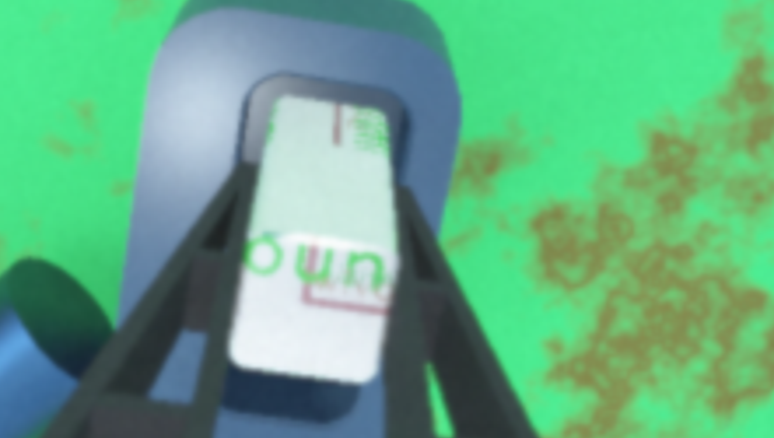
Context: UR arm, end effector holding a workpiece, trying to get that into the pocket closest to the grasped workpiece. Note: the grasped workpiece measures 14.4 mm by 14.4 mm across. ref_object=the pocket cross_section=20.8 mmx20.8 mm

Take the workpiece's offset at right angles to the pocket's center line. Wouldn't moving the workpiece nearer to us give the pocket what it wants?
No
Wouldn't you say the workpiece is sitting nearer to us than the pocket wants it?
Yes
